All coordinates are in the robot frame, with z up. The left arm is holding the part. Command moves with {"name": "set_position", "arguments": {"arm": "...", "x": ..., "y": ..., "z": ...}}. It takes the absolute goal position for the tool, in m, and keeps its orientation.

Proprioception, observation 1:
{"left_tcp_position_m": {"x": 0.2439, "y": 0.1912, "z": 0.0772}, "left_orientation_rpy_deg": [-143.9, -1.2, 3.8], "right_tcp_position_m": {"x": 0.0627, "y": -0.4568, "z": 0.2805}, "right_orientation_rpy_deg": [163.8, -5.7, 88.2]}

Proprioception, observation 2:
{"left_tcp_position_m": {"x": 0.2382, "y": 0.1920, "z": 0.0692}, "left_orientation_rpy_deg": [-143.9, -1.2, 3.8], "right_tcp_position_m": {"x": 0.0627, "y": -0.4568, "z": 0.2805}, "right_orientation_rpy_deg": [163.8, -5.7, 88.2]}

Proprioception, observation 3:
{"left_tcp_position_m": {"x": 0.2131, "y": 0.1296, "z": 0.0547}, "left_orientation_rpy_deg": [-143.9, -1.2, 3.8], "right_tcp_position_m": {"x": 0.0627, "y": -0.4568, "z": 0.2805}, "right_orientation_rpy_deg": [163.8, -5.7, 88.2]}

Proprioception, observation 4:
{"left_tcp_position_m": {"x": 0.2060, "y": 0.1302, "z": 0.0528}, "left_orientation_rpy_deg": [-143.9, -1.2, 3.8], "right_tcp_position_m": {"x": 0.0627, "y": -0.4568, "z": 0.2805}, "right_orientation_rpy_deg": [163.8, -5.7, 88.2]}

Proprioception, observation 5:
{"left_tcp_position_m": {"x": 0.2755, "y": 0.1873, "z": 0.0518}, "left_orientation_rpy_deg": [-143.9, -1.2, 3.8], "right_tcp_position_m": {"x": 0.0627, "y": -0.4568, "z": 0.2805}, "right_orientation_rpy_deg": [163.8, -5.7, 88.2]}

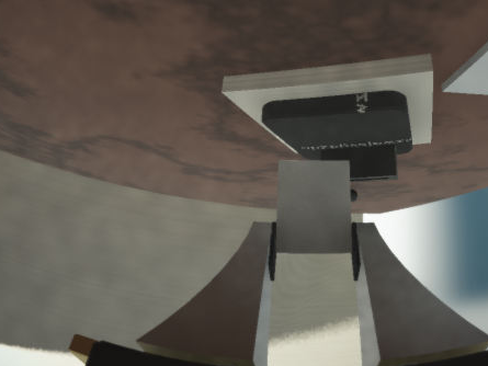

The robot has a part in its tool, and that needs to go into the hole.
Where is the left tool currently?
{"x": 0.2755, "y": 0.1873, "z": 0.0518}
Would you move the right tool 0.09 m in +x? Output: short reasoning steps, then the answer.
Now at {"x": 0.0627, "y": -0.4568, "z": 0.2805}
Move by {"x": 0.0900, "y": 0.0000, "z": 0.0000}
x: 0.0627 + 0.0900 = 0.1527
y: -0.4568 + 0.0000 = -0.4568
z: 0.2805 + 0.0000 = 0.2805
Answer: {"name": "set_position", "arguments": {"arm": "right", "x": 0.1527, "y": -0.4568, "z": 0.2805}}
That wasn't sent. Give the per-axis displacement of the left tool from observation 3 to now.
{"x": 0.0624, "y": 0.0577, "z": -0.0029}
